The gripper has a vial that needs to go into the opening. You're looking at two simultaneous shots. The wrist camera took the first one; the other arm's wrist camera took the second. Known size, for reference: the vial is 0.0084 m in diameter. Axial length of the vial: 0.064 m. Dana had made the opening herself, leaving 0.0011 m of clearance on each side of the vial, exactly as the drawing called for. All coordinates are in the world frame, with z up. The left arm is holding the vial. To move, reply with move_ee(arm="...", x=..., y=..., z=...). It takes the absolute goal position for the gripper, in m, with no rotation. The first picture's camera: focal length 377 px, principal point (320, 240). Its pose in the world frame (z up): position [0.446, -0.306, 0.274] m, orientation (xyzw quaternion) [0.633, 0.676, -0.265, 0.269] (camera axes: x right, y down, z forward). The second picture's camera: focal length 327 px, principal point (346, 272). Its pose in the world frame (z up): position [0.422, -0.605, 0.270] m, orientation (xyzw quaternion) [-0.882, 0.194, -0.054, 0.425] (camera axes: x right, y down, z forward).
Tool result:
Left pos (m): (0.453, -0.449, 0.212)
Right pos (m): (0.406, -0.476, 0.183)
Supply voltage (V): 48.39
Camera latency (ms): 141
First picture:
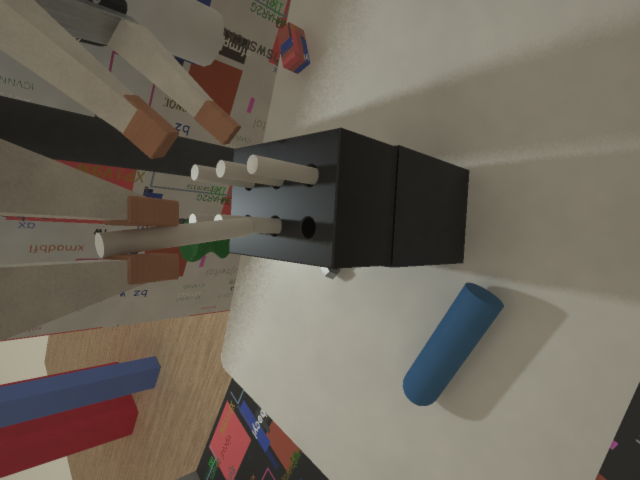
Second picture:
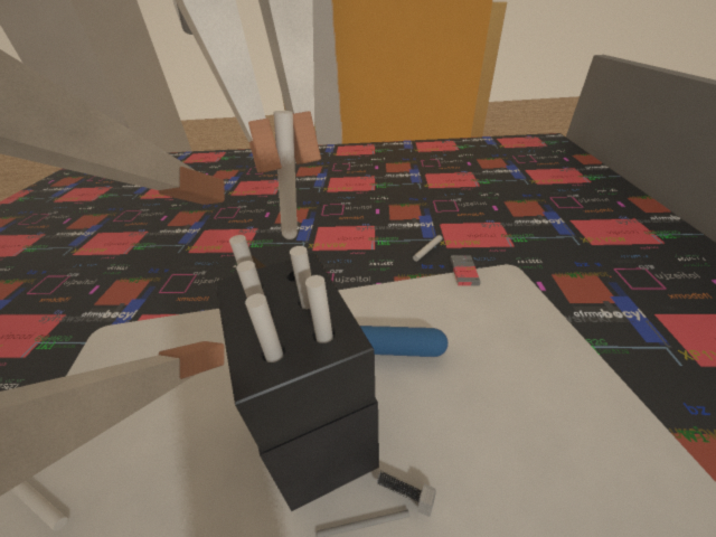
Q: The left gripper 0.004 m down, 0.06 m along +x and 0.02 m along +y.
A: move_ee(arm="left", x=0.513, y=-0.429, z=0.208)
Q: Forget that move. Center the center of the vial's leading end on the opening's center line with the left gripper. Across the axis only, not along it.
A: move_ee(arm="left", x=0.452, y=-0.444, z=0.212)
